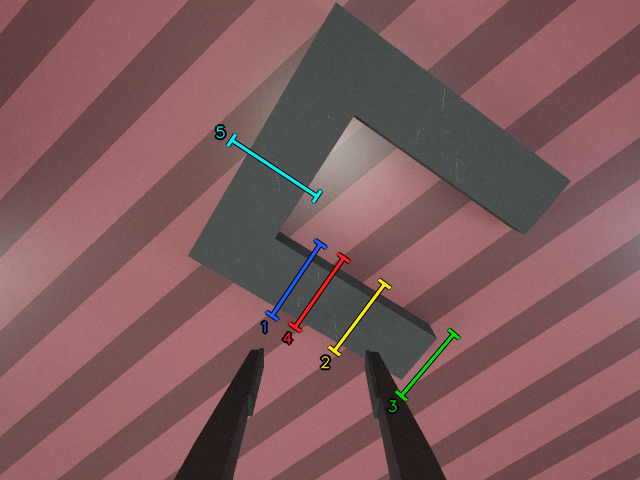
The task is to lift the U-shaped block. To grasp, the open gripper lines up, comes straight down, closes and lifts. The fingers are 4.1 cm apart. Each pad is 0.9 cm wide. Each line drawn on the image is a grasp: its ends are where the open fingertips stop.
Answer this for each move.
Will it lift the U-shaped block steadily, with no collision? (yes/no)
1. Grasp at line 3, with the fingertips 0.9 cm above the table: no
